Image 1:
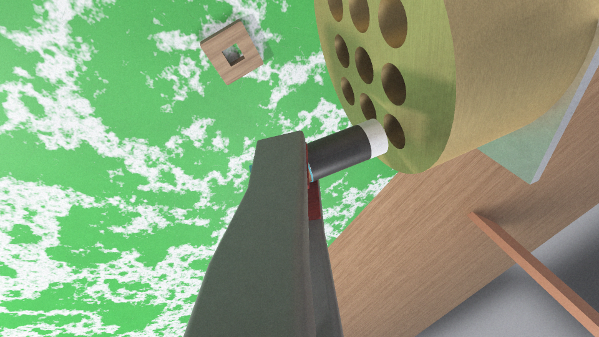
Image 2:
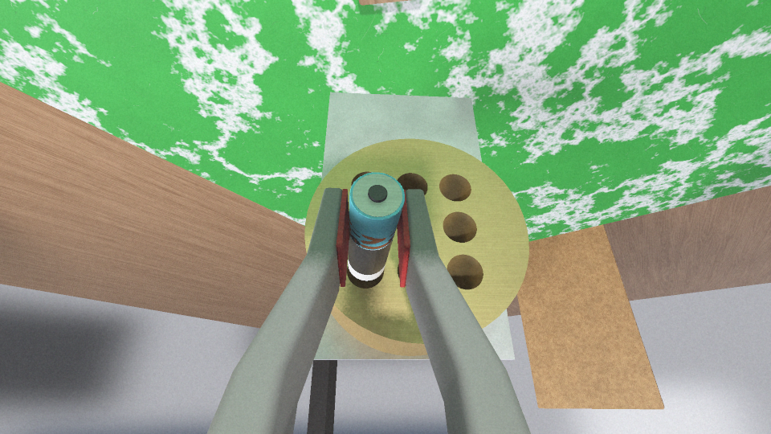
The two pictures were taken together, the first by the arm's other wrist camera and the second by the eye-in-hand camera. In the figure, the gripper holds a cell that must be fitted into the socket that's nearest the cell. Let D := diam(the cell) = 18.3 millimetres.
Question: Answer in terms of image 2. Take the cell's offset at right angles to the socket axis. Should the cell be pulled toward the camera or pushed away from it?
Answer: pulled
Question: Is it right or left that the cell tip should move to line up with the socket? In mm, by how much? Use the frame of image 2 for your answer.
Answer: 0.4 mm left
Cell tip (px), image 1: [378, 135]
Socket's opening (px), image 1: [393, 131]
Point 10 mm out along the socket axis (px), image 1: [375, 139]
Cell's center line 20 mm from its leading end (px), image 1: [342, 150]
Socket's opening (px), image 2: [365, 270]
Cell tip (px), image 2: [366, 262]
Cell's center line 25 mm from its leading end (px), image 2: [369, 242]
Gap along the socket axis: 7.7 mm
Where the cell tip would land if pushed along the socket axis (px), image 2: [366, 268]
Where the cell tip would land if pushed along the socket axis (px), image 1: [392, 129]
